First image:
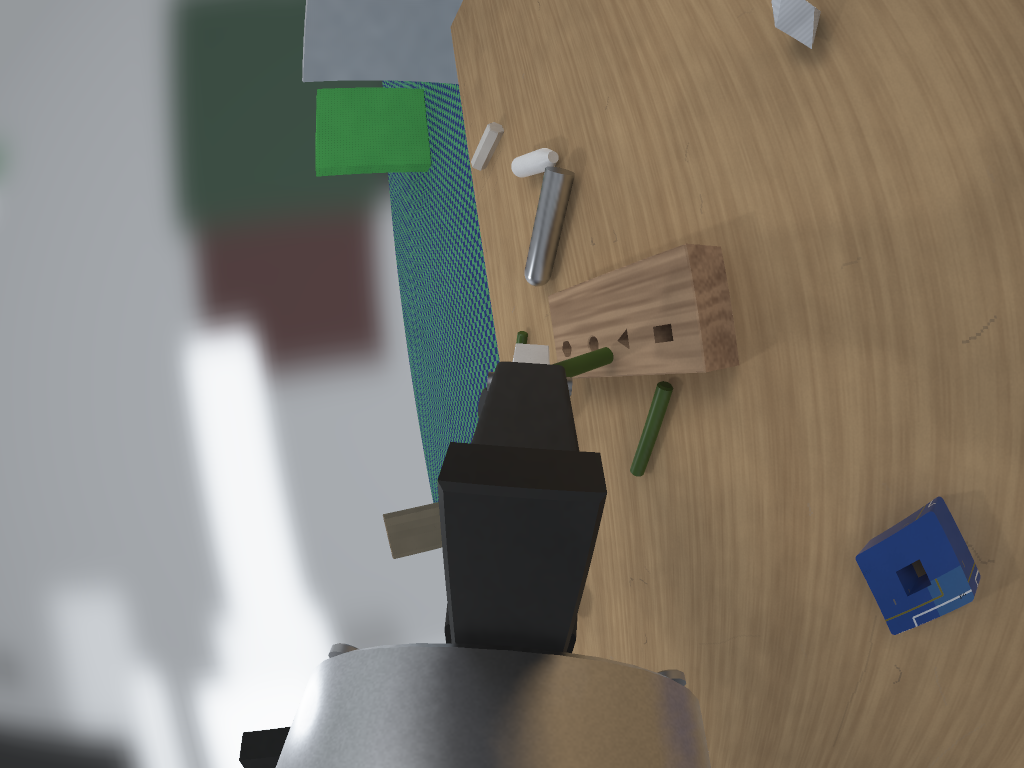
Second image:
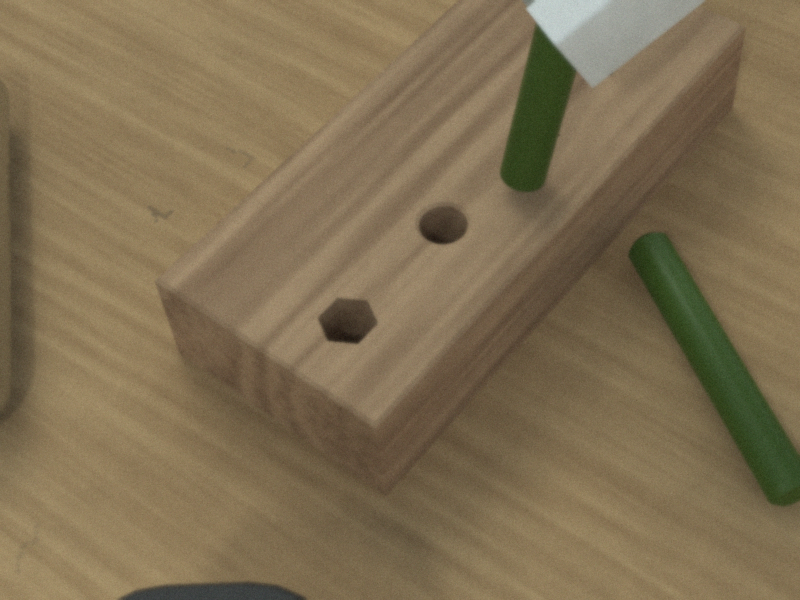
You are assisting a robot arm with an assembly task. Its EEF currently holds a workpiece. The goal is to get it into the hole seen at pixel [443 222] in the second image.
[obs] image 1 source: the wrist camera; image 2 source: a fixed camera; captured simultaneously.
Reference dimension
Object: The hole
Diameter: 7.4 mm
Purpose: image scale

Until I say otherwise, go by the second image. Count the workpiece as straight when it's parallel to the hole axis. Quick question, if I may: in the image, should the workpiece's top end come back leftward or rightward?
It should come back 10° leftward.
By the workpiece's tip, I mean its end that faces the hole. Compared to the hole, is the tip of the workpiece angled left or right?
Left.
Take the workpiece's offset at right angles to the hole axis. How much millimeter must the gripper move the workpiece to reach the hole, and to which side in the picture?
12 mm to the left
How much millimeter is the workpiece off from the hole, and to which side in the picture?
12 mm to the right
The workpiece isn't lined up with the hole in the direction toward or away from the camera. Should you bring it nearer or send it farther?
Nearer
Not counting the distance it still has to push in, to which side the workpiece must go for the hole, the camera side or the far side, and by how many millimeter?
To the camera side, 7 mm.
